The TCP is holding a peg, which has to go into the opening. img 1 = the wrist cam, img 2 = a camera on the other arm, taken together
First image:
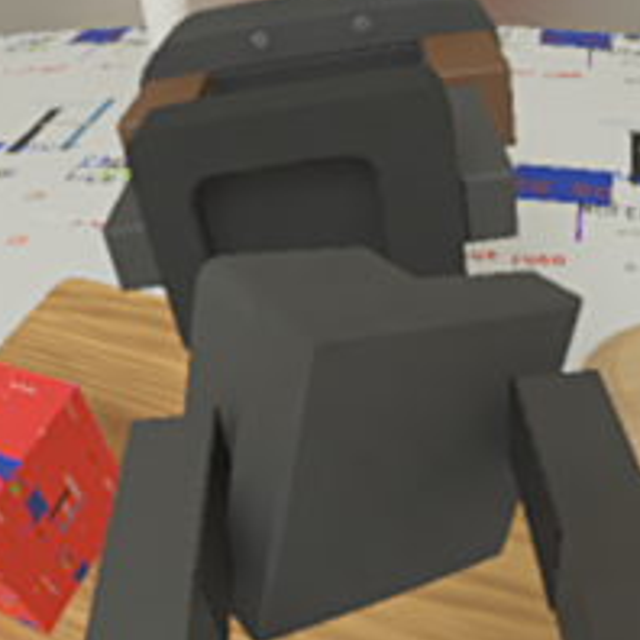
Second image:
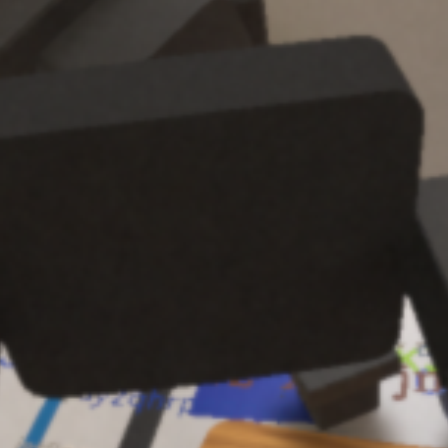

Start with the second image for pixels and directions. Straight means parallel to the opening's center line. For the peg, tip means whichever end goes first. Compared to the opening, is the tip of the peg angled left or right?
Right.
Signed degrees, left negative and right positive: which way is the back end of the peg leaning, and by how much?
-34°
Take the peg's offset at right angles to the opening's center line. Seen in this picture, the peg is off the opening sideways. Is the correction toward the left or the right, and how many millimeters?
Toward the left, 1.2 mm
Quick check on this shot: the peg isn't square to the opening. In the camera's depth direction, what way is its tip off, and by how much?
Toward the camera, 2°
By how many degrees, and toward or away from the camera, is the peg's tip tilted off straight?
2 degrees, toward the camera.
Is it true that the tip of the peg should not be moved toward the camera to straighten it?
Yes
